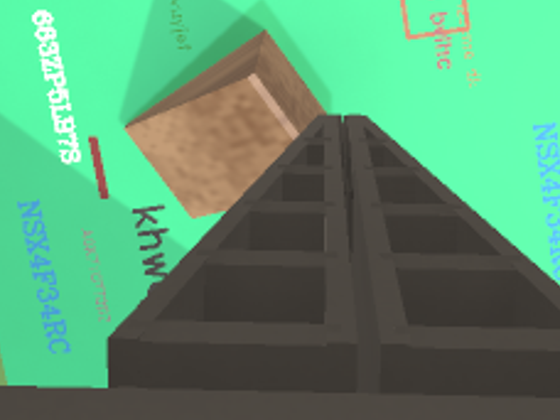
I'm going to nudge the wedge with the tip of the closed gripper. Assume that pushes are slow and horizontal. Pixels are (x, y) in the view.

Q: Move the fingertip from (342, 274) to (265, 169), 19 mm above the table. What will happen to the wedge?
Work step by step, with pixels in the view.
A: In the view, it goes mostly up.
The center of mass is at (244, 127). Projected to the push's height, it's at (241, 139).
The push's line passes through the center of mass.
Pushing up, through the center of mass, slides it with almost no turn.
Answer: It slides along with almost no turn.
